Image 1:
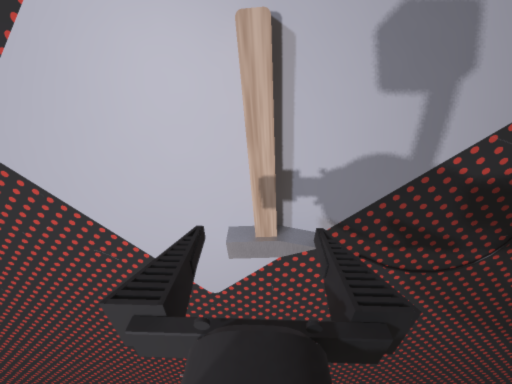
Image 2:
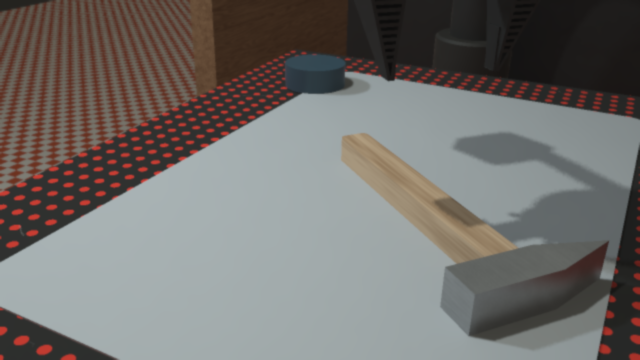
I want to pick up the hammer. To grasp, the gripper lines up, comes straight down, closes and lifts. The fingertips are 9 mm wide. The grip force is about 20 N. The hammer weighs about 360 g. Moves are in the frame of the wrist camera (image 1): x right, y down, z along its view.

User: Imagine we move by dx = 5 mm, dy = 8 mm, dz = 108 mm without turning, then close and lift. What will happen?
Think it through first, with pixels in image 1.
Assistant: Open fingertips: (233, 221) and (292, 222)
Their height above the table: 6 mm
Way in: clear.
The fingers overlap it by 12 mm from their tips.
Width at the pads: 21 mm
Once gripped, the pads press on it about 5° from head-on.
Weight: about 360 g
Center of mass: (263, 232), 11 mm horizontally from the middle of where it's gripped
The pads can hold that.
Answer: It's held firmly, and lifts cleanly.
